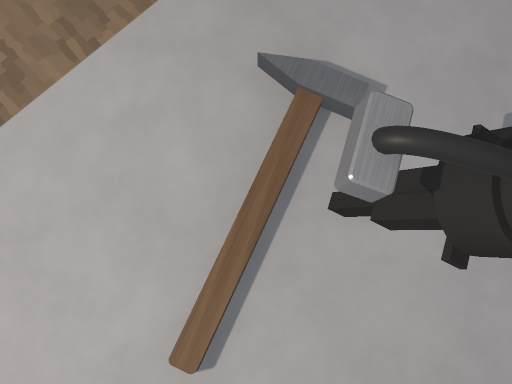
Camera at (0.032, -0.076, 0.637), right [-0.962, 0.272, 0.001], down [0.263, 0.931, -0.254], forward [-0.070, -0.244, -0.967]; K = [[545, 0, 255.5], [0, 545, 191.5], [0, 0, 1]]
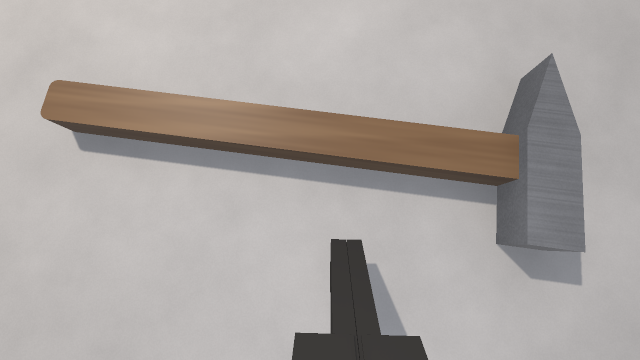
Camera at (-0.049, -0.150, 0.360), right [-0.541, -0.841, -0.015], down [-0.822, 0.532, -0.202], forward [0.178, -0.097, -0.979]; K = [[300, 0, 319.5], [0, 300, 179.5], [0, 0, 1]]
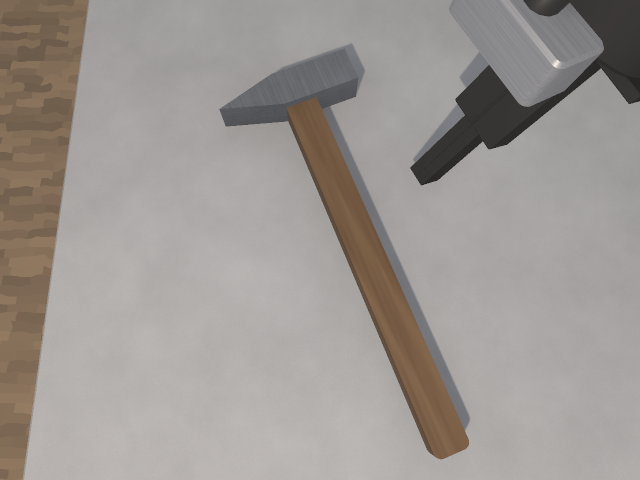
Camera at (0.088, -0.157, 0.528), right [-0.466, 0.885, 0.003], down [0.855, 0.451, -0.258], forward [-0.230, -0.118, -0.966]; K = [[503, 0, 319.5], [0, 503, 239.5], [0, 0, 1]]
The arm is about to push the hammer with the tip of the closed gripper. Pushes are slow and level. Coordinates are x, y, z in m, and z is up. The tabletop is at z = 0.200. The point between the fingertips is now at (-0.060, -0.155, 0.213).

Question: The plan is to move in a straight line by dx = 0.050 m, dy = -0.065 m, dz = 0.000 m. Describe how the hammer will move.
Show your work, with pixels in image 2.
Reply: The push goes from (345, 255) to (394, 104).
In image 2, it goes mostly up.
The center of mass is at (497, 164).
The push's line passes left of the center of mass.
Pushing up, left of the center of mass, turns it clockwise.
Answer: It slides, and turns clockwise by about 30° (seen from above).
